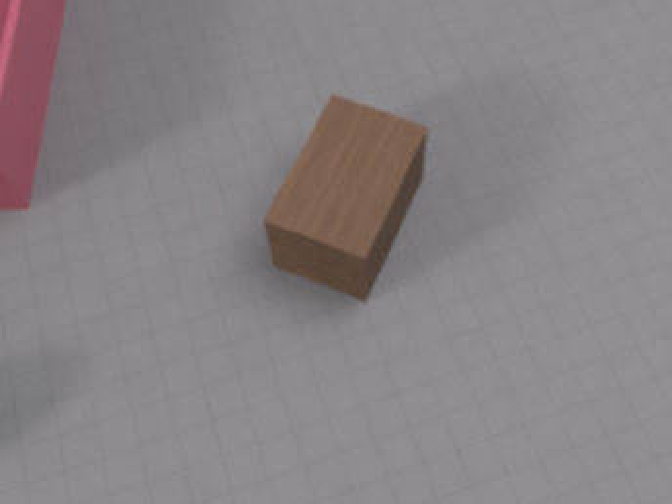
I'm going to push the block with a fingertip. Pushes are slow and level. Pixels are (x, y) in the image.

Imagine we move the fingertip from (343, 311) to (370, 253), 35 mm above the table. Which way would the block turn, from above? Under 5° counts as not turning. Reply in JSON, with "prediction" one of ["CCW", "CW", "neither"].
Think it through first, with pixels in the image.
In the image, it goes mostly up.
The center of mass is at (349, 197). Projected to the push's height, it's at (348, 179).
The push's line passes right of the center of mass.
Pushing up, right of the center of mass, turns it counterclockwise.
Answer: {"prediction": "CCW"}
